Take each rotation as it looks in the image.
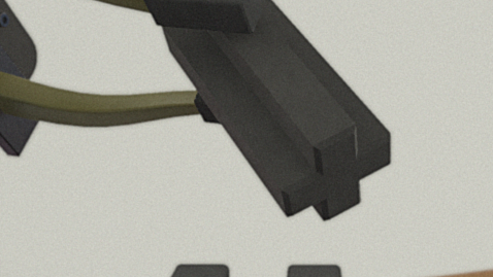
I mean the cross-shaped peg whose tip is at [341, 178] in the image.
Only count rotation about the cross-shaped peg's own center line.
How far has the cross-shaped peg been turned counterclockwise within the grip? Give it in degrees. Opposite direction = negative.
-6

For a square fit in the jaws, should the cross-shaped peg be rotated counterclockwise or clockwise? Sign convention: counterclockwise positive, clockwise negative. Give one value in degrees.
6
